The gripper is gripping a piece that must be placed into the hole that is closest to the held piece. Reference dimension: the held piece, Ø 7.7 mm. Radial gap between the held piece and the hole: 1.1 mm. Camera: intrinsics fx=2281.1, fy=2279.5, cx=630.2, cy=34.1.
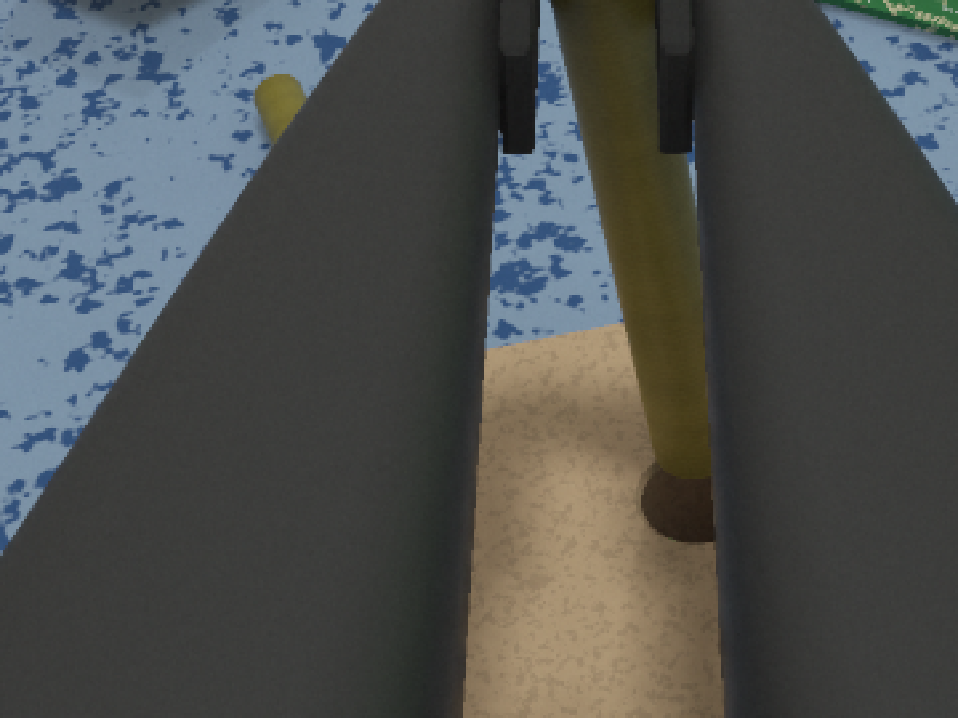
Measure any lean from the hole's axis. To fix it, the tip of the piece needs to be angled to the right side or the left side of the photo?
It needs to be angled to the left side.

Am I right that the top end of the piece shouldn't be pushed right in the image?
No

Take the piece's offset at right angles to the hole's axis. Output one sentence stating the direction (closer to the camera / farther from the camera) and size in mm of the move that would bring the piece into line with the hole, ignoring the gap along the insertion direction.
Move it 4.7 mm closer to the camera.

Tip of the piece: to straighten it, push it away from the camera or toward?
Toward
